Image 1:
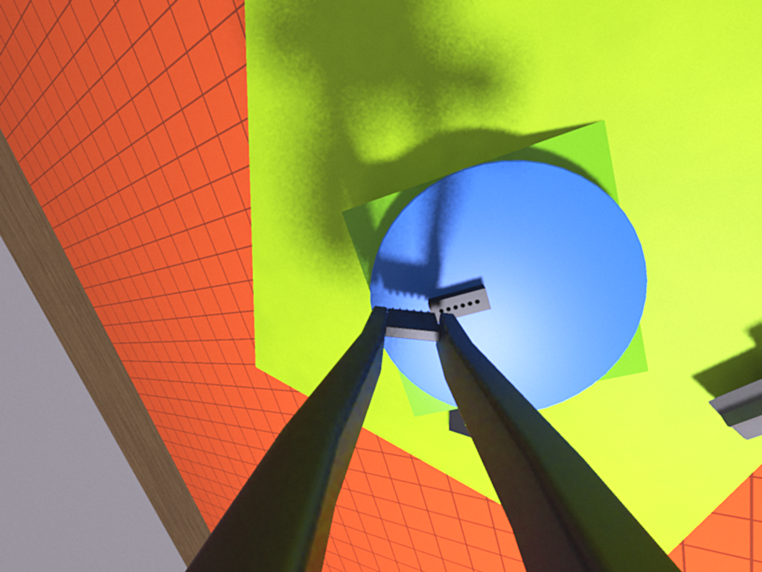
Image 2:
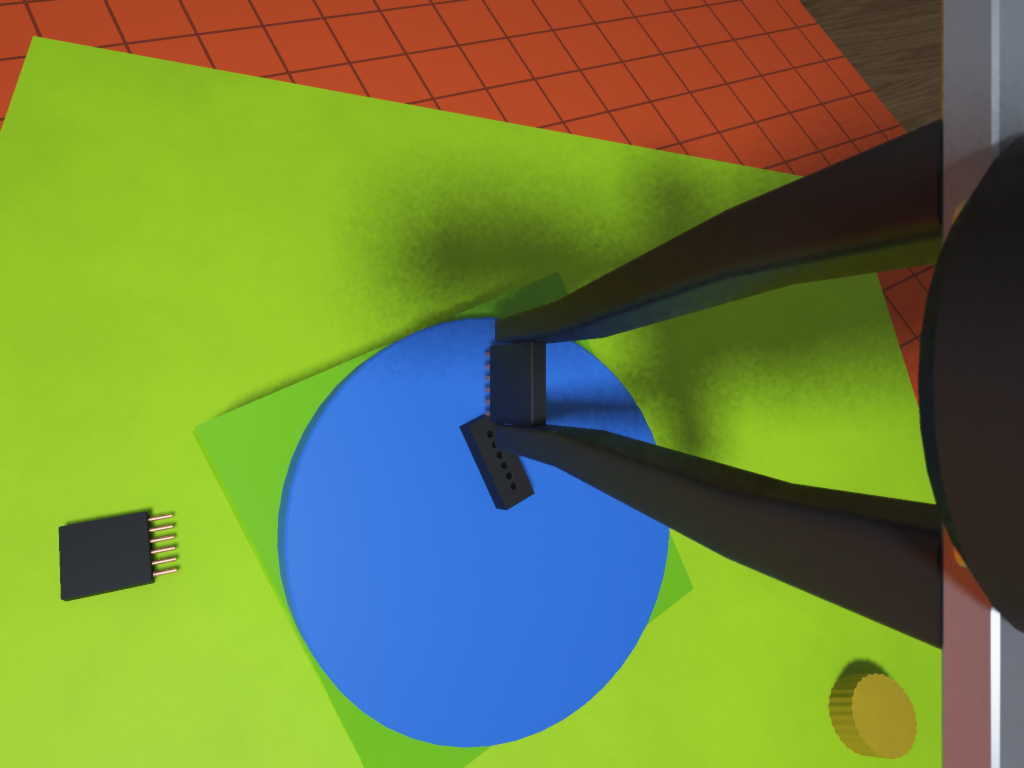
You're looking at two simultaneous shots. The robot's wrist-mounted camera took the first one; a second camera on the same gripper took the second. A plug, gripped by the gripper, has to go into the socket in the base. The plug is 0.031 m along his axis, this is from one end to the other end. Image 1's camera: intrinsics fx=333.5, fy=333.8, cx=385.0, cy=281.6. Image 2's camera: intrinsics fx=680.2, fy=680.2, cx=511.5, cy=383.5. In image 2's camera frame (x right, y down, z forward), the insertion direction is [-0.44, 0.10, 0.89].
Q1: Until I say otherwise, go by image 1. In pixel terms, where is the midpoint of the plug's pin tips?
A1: [410, 310]
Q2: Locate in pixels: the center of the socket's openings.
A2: [459, 306]
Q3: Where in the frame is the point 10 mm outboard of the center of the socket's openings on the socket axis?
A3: [460, 313]
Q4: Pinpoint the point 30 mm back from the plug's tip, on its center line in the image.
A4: [412, 333]
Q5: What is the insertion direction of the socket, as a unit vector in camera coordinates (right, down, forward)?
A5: [0.14, -0.26, 0.95]
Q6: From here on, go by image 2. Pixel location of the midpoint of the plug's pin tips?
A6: [486, 384]
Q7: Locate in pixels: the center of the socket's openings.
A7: [502, 460]
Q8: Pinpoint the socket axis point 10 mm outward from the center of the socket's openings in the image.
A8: [517, 460]
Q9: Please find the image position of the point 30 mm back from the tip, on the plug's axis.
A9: [537, 384]
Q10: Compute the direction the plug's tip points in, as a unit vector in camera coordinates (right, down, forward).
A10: [-0.48, 0.00, 0.88]
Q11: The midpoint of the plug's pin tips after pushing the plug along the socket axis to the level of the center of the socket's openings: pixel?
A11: [484, 384]
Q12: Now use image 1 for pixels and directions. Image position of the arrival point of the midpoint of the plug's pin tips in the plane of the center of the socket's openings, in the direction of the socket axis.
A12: [410, 309]
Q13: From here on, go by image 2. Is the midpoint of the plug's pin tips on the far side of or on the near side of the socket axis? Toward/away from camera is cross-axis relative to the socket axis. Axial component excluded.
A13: Near side
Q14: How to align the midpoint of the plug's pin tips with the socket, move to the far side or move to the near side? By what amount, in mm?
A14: Far side, 3.0 mm
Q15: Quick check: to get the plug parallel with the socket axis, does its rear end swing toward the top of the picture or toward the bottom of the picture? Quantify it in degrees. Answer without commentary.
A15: Up, 5.8°
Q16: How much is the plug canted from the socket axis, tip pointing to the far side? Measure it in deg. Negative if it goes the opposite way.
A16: -2.3
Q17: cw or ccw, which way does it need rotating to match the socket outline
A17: ccw
